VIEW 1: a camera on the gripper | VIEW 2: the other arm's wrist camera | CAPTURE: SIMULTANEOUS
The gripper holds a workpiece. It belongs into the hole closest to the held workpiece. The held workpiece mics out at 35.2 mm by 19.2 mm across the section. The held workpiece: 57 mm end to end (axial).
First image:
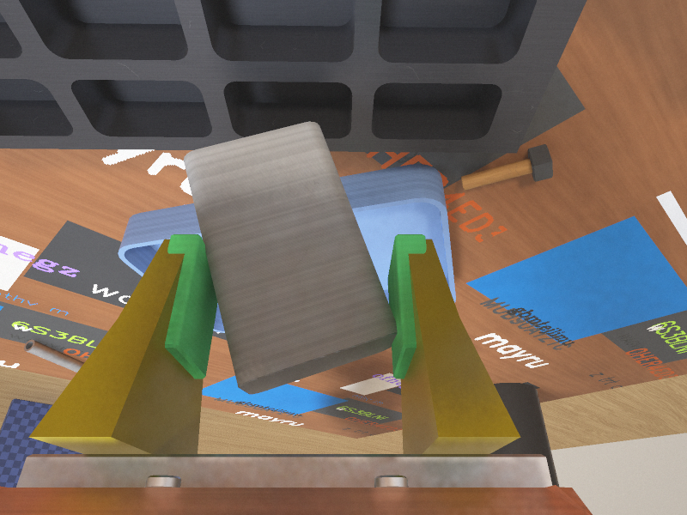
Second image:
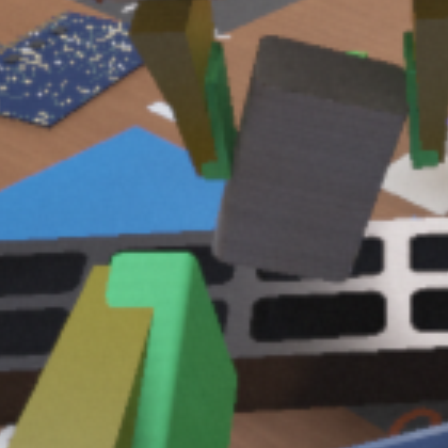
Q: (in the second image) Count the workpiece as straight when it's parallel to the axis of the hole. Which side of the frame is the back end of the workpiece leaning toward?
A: Right
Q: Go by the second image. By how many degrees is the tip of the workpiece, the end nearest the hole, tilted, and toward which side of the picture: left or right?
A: 17° to the left
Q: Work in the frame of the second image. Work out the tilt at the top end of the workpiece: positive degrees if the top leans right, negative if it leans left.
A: +17°
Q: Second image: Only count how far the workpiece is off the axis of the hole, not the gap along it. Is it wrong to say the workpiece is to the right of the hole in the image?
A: Yes
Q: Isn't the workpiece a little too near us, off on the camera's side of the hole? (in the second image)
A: No
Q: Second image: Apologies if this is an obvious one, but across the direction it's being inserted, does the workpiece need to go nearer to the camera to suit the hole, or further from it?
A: nearer
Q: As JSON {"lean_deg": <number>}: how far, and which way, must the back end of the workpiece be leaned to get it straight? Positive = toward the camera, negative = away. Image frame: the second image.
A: {"lean_deg": -13}
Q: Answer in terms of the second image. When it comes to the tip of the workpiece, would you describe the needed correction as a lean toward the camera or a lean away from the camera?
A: Toward
